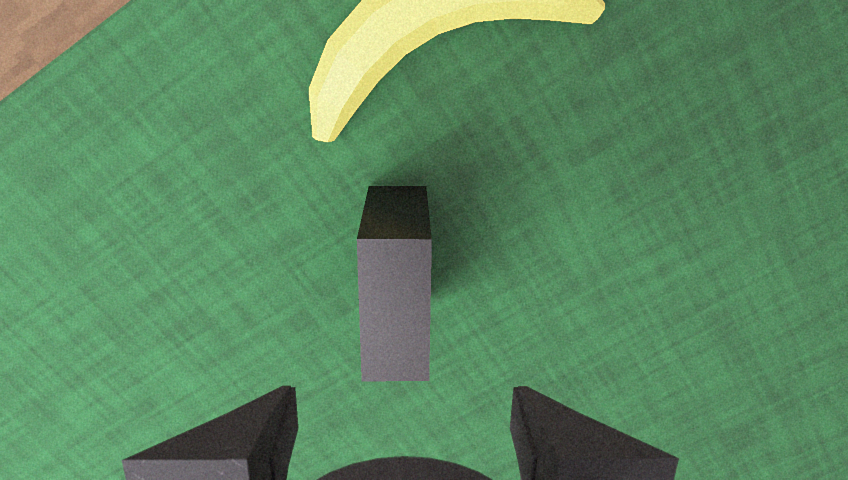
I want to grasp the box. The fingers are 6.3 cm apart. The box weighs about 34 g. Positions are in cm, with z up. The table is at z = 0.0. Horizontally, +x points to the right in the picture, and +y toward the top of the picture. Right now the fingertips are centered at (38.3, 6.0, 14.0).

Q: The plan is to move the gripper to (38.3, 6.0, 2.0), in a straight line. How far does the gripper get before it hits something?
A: About 11.2 cm
